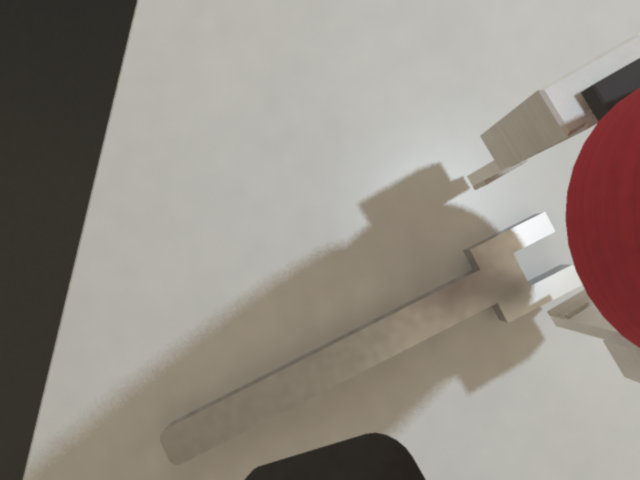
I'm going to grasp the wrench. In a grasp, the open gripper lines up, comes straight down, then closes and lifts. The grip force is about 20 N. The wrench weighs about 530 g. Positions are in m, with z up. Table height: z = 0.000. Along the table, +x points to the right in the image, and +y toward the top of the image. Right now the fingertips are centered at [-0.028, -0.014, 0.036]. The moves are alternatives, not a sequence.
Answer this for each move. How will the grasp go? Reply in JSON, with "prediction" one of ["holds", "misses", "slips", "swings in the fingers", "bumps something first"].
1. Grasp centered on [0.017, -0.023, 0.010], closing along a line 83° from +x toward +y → {"prediction": "slips"}
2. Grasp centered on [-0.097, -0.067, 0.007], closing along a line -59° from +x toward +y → {"prediction": "holds"}
